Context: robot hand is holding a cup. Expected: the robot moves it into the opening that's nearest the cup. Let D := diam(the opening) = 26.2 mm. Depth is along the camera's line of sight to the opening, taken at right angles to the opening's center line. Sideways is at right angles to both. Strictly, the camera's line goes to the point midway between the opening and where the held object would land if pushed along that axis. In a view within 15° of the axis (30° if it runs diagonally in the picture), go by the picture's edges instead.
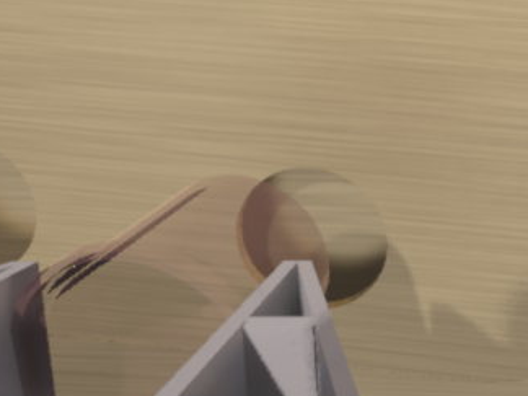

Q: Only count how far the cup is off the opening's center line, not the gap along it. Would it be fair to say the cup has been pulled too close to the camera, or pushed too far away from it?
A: pulled
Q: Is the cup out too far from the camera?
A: No
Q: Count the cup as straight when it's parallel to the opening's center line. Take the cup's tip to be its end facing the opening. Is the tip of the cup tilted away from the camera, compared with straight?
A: No
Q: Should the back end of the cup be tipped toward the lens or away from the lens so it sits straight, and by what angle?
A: Toward the lens, 4.2°
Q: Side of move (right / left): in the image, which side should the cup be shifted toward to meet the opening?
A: Right
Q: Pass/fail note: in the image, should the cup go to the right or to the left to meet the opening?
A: To the right
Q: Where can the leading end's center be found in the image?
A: (243, 257)
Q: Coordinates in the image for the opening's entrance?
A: (311, 239)
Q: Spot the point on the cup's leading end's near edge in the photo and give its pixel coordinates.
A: (288, 194)
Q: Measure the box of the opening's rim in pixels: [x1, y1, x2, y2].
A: [236, 167, 387, 309]
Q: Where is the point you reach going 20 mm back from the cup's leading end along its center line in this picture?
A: (154, 357)
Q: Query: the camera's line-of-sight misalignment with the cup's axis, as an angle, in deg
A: 40.6°
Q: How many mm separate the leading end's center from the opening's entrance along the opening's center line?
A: 26.0 mm
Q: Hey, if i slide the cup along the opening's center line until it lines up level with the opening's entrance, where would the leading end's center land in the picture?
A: (308, 179)
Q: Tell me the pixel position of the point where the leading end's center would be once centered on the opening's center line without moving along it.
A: (248, 331)
